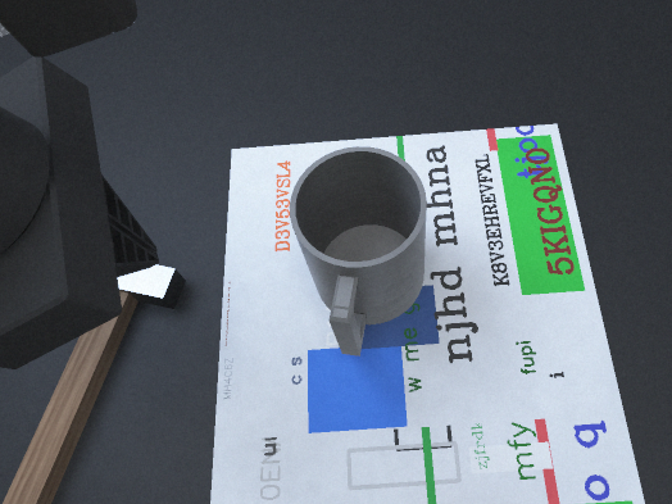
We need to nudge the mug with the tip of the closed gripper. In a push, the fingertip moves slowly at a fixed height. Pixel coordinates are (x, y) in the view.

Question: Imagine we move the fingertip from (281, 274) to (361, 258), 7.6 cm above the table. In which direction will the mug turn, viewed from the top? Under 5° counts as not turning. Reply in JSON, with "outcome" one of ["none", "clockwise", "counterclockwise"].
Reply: {"outcome": "counterclockwise"}
